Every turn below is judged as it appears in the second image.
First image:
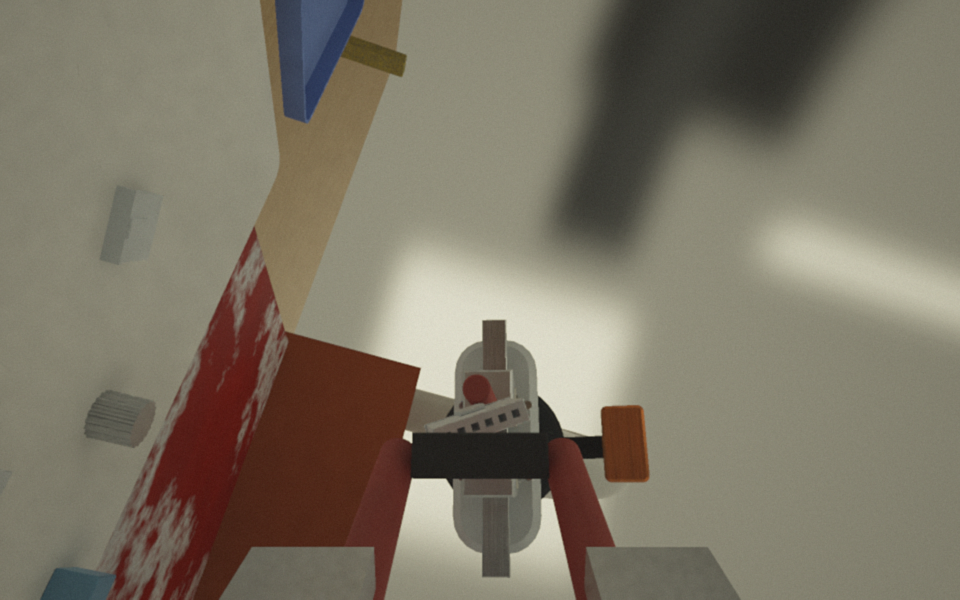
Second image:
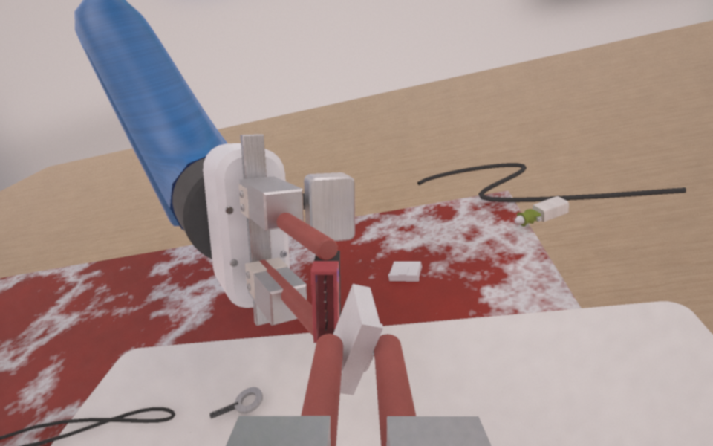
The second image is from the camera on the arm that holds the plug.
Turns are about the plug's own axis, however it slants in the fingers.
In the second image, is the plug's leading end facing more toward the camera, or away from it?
away
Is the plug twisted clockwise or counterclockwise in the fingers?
clockwise
